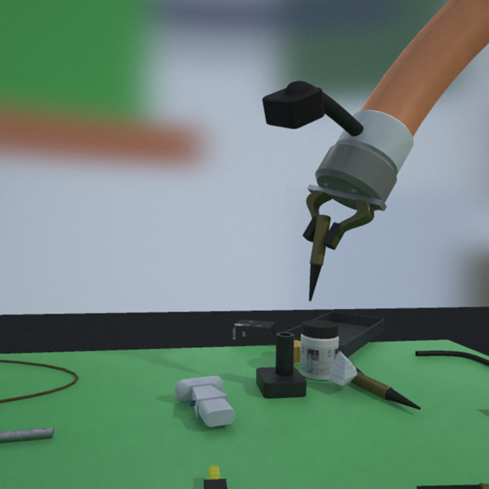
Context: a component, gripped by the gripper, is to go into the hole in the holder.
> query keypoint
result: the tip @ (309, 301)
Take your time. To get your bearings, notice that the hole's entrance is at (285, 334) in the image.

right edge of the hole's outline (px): (291, 334)
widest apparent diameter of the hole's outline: 12 px
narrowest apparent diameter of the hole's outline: 3 px
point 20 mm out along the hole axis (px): (285, 315)
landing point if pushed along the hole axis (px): (309, 339)
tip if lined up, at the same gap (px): (286, 297)
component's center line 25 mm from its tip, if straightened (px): (310, 275)
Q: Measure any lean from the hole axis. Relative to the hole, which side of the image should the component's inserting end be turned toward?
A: Right
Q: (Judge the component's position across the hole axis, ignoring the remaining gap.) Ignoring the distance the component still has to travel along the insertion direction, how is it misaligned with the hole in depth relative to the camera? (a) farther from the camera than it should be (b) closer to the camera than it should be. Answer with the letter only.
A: b
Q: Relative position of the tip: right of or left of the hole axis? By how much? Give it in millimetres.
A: 23.6 mm right
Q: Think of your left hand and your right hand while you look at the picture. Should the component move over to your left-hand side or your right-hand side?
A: It should move over to the left-hand side.
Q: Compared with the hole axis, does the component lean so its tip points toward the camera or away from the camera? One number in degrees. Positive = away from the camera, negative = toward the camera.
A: -10
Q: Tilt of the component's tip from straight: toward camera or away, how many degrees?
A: Toward, 10°
